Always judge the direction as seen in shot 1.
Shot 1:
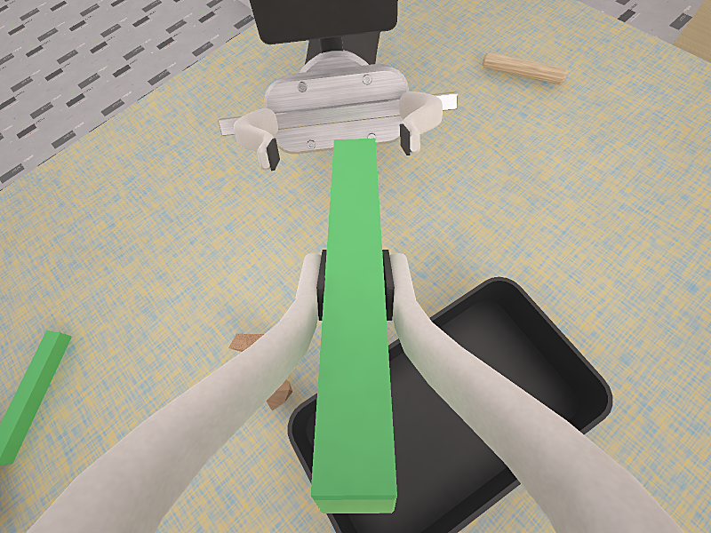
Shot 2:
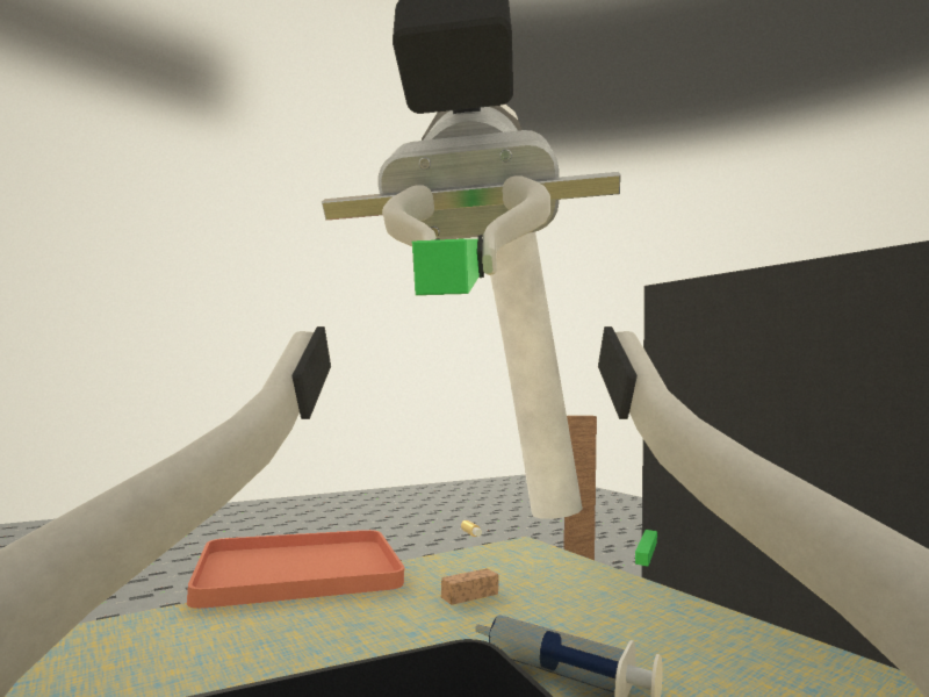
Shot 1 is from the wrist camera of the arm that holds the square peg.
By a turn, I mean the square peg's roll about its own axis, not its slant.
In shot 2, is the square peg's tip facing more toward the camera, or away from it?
Toward
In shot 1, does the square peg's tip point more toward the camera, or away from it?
Away
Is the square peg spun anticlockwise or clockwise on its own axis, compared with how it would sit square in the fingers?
Anticlockwise
